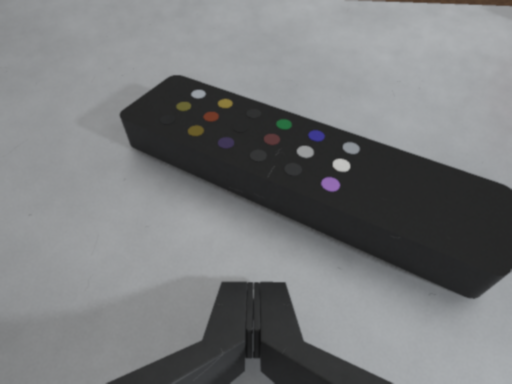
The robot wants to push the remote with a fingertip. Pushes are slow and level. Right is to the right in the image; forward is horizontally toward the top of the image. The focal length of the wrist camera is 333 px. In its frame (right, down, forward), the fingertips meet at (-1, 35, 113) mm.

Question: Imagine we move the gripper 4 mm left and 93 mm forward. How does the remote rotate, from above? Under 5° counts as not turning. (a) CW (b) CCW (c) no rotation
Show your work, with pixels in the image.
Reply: The push goes from (253, 294) to (247, 122).
In the image, it goes mostly up.
The center of mass is at (294, 163). Projected to the push's height, it's at (293, 169).
The push's line passes left of the center of mass.
Pushing up, left of the center of mass, turns it clockwise.
Answer: a
